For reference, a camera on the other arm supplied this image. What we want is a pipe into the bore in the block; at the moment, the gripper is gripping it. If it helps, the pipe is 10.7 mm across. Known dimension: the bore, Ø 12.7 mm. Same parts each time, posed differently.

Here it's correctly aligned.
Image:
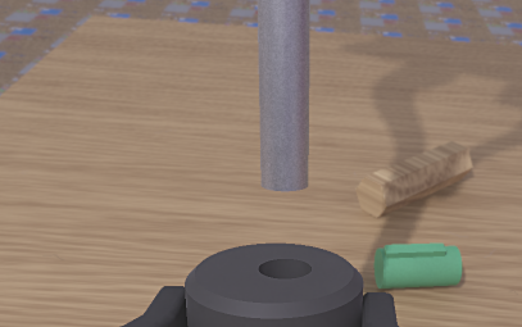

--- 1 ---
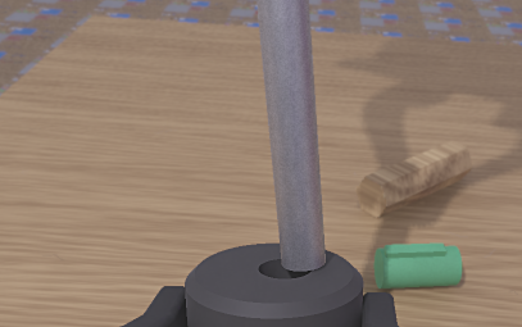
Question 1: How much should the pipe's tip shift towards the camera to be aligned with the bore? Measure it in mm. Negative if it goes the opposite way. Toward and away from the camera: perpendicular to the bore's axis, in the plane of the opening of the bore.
3
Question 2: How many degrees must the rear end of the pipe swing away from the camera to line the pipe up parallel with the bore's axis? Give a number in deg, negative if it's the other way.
2
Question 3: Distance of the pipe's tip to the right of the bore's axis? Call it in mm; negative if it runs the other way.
4

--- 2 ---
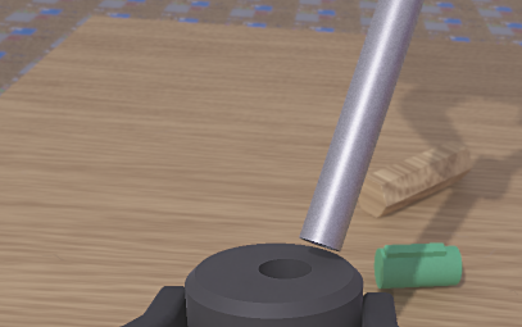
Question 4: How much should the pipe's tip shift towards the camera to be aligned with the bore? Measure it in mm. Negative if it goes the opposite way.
5
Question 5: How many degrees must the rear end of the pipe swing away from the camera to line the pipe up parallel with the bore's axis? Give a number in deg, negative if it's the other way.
-23
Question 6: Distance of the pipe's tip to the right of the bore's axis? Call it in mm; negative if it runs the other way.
8
